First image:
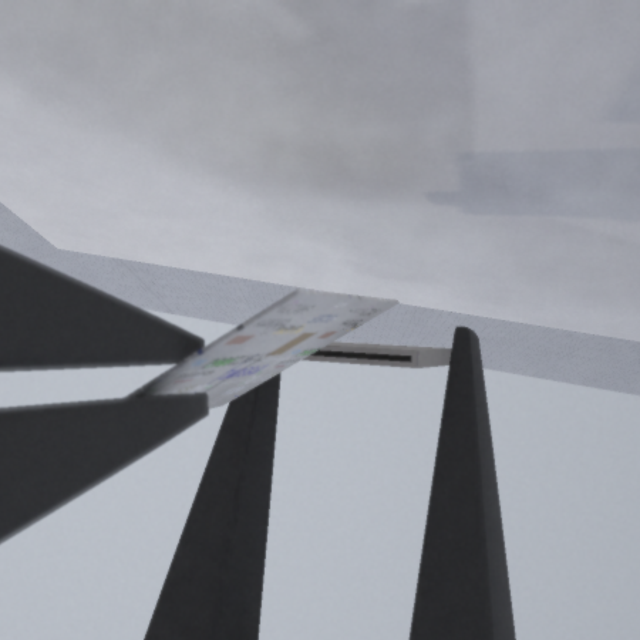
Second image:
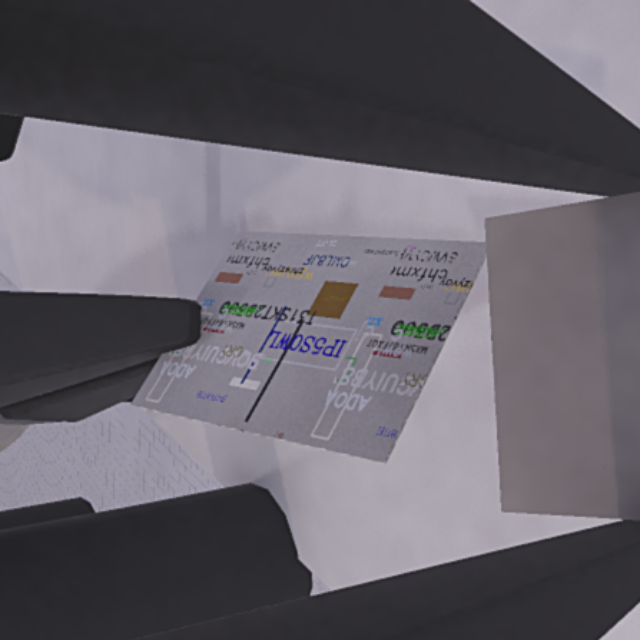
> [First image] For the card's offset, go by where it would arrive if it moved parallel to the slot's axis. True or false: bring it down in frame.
False
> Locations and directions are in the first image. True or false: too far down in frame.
True
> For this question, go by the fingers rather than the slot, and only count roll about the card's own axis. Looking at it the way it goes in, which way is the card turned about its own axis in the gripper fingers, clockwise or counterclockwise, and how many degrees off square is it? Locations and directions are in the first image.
26° counterclockwise
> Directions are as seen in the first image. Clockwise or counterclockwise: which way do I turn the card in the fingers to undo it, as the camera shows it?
clockwise
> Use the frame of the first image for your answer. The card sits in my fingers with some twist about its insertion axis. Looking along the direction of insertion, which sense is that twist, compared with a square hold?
Counterclockwise
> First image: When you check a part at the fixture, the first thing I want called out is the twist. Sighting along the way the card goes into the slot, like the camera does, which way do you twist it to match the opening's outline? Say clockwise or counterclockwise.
clockwise
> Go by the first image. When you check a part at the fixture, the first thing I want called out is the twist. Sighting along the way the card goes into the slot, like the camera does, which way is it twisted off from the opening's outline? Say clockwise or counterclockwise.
counterclockwise
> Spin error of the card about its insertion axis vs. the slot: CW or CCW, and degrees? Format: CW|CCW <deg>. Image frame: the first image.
CCW 33
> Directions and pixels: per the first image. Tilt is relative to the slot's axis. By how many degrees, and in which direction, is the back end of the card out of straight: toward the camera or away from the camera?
9°, toward the camera
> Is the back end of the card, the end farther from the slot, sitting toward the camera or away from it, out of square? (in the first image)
Toward the camera
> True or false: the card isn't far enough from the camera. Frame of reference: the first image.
True
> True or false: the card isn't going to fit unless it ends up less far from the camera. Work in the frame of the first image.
False
